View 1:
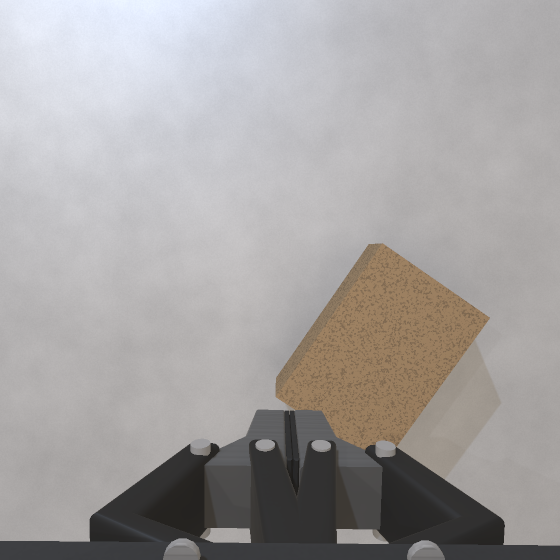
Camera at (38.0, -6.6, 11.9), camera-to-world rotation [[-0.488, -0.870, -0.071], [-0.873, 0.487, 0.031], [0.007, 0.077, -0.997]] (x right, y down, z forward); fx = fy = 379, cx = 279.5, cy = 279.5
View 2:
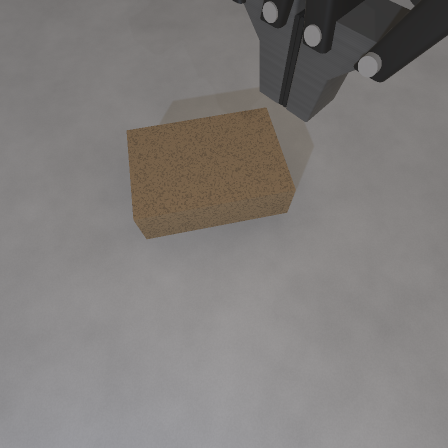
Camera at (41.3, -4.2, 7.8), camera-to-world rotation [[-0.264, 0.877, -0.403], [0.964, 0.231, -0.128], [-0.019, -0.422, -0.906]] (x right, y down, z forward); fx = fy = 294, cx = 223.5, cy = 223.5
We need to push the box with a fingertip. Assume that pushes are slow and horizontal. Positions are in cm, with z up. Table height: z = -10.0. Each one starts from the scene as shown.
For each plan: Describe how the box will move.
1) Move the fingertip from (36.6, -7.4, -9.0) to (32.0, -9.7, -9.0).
It slides, and turns clockwise by about 35° (seen from above).
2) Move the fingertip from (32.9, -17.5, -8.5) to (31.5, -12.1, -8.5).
It slides along with almost no turn.
